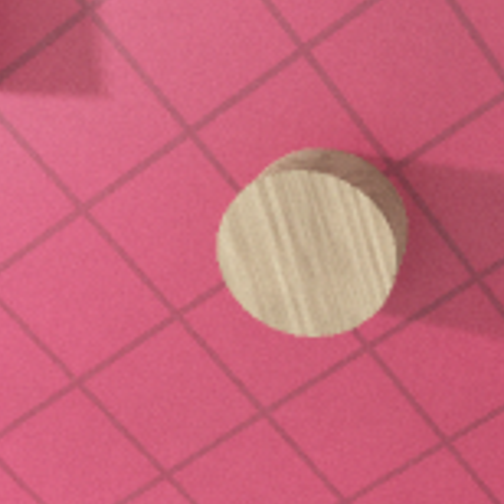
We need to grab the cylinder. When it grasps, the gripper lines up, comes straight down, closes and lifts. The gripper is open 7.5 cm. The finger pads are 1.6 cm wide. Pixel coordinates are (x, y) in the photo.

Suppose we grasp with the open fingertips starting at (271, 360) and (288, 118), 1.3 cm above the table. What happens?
It's held firmly, and lifts cleanly.
